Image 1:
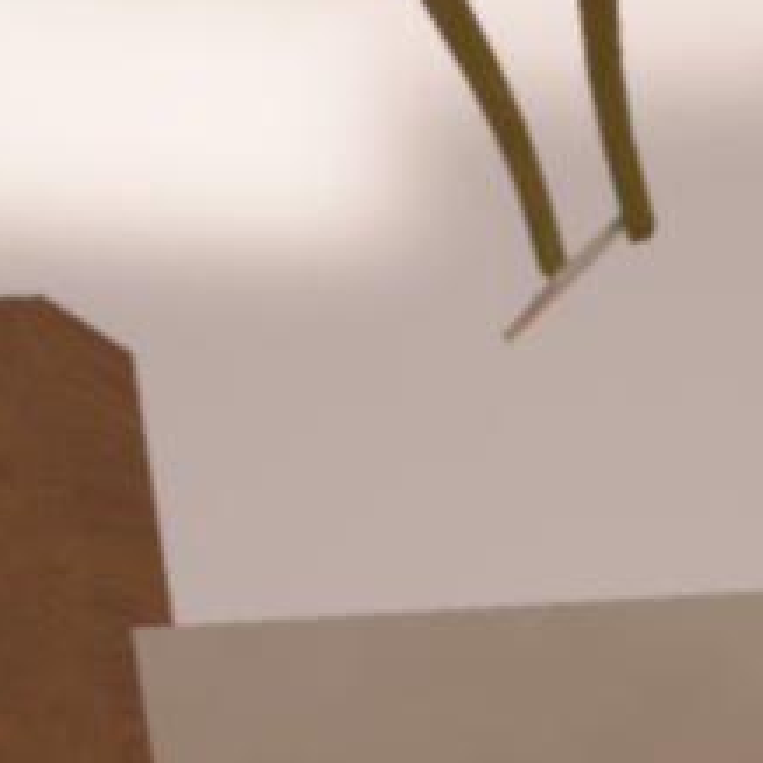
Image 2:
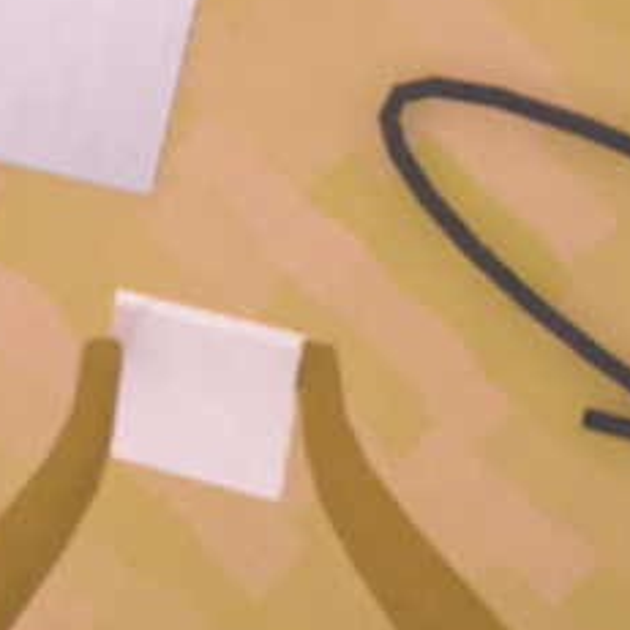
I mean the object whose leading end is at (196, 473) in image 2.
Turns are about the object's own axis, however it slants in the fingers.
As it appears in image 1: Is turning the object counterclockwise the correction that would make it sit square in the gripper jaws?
no
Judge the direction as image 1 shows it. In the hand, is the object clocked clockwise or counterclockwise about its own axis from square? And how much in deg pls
counterclockwise, 15°
